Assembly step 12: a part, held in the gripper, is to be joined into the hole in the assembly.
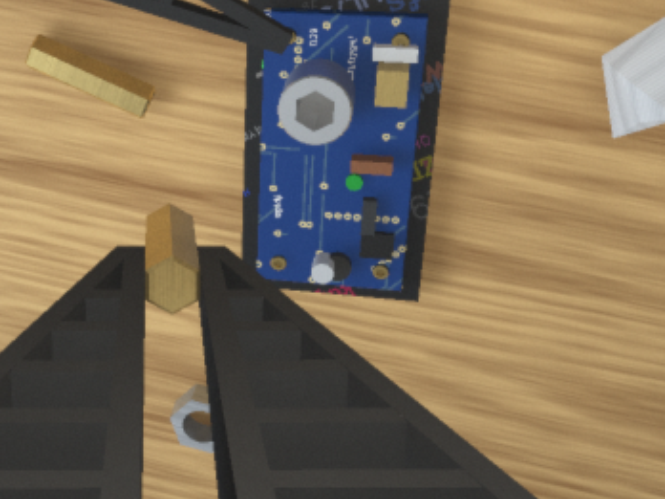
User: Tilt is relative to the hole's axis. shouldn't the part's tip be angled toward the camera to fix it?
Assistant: yes

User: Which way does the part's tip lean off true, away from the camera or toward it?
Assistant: Away

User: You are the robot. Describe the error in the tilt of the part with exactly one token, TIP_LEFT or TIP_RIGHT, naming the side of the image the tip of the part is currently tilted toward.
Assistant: TIP_LEFT

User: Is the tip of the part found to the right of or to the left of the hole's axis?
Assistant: Left

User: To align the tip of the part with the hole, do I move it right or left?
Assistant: Right
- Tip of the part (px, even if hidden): [169, 228]
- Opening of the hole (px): [314, 111]
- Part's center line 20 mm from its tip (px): [171, 262]
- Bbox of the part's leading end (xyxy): [149, 207, 189, 249]
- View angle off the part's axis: 15.7°
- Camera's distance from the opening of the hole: 26.1 cm
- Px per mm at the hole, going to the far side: 4.2
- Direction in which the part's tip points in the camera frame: [0.00, -0.29, 0.96]
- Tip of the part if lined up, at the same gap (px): [280, 246]
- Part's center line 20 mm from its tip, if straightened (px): [144, 282]
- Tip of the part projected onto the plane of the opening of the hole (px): [228, 98]
